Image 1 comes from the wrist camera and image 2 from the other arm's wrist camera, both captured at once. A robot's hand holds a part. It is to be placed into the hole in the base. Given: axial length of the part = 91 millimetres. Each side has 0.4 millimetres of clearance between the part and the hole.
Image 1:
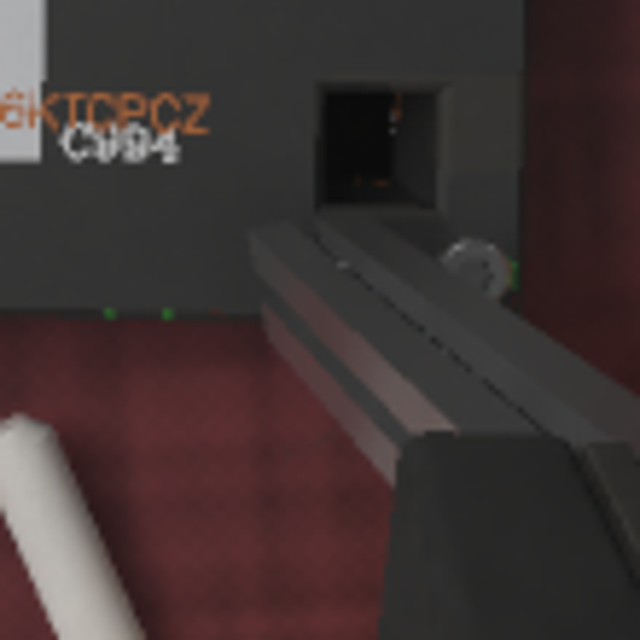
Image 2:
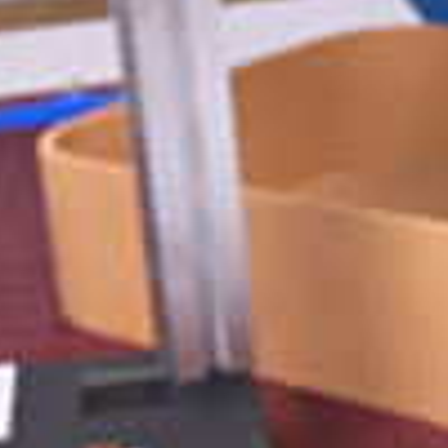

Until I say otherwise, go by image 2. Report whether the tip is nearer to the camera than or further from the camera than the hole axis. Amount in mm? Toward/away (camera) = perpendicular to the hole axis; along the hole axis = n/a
7.4 mm nearer
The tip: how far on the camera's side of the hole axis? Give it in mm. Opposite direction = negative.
7.4
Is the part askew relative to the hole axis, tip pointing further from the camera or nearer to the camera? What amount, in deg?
3° nearer
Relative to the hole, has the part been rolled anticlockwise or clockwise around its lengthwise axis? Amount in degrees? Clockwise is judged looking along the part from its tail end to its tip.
13° anticlockwise
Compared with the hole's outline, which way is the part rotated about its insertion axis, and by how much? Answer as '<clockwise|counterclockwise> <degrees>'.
counterclockwise 13
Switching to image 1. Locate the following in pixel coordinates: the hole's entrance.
(382, 150)
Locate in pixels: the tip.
(311, 272)
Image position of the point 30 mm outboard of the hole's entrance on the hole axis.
(467, 203)
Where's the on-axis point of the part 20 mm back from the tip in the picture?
(368, 323)
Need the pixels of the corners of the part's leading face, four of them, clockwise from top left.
(246, 229), (355, 206), (375, 315), (267, 338)
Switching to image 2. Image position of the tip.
(206, 362)
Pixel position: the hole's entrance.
(126, 390)
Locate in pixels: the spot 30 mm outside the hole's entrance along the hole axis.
(94, 163)
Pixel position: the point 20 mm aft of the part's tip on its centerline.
(188, 204)
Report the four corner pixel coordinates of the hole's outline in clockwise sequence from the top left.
(83, 378), (166, 369), (170, 402), (83, 412)
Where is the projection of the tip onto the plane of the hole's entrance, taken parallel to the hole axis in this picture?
(210, 403)
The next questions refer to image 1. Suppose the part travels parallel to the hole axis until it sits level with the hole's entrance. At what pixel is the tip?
(300, 260)
